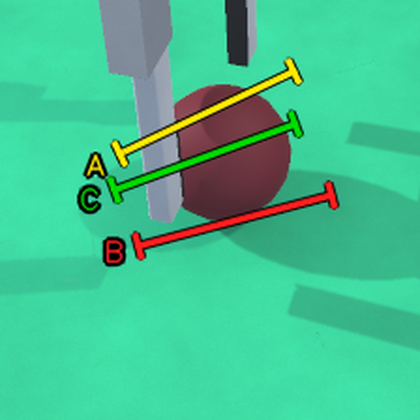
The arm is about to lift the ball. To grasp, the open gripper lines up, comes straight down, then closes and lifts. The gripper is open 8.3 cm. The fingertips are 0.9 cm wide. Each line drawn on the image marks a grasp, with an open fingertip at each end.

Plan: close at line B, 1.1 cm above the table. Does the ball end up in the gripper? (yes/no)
no
